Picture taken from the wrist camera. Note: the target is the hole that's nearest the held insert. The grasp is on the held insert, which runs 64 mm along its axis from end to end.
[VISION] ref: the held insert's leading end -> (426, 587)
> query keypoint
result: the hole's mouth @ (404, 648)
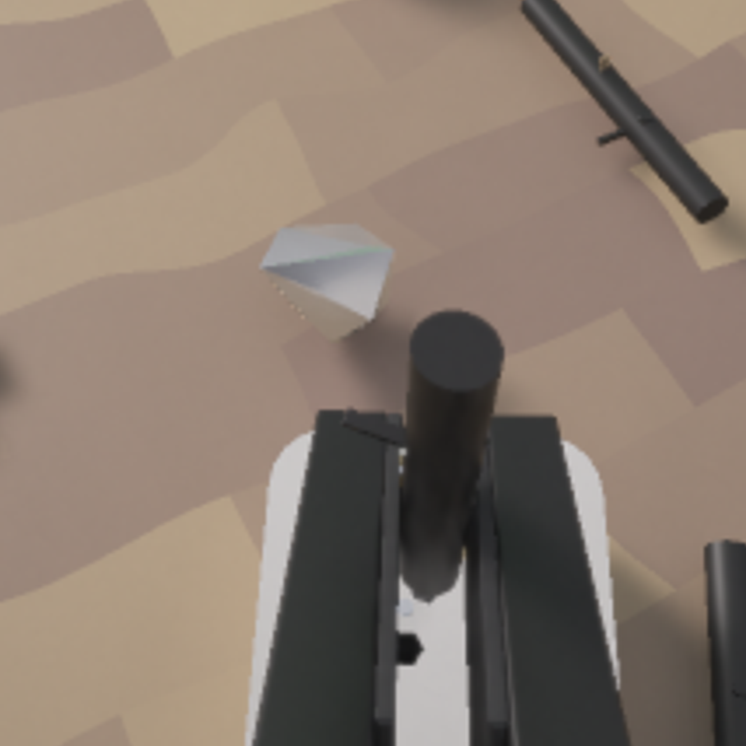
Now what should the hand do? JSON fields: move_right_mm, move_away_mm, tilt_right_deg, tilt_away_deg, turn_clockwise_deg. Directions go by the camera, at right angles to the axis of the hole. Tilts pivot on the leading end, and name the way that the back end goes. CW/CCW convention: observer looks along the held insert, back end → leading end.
{"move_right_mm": -2.0, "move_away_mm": -0.6, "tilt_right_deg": -1, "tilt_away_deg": 10, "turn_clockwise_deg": -19}
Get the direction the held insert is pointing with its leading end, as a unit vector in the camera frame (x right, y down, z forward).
[0.00, 0.52, 0.86]
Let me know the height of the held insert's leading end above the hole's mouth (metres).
0.016 m
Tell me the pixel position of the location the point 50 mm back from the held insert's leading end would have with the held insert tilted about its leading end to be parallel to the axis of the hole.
(443, 320)
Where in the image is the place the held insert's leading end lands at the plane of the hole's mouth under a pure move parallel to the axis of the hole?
(422, 644)
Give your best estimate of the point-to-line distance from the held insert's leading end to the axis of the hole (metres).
0.002 m
